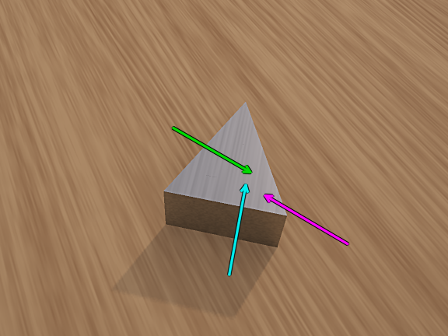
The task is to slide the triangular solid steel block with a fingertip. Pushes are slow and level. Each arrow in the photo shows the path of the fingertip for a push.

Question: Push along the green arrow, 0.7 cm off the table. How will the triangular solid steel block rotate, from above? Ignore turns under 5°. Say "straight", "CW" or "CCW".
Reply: CW
